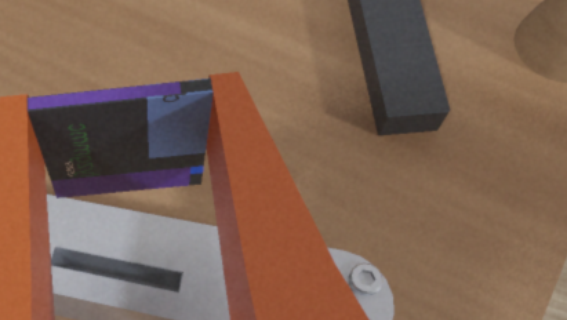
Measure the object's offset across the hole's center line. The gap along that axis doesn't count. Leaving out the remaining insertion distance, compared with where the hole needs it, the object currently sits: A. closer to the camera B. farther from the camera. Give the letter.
B
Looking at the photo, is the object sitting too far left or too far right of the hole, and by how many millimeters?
Too far right, 6 mm
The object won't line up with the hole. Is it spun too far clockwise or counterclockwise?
It's spun 18° too far counterclockwise.
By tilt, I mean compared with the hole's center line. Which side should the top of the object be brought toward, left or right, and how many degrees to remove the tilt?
Left, 2°
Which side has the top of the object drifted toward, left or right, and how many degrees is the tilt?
Right, 2°
